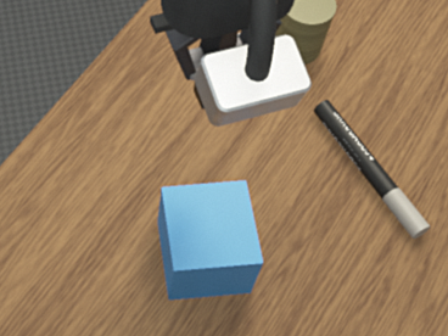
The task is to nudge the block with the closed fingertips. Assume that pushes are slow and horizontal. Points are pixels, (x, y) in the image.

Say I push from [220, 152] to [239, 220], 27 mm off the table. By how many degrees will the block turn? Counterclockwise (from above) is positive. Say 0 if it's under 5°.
-22

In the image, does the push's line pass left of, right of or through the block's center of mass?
Right of it

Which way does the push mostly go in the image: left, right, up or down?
down
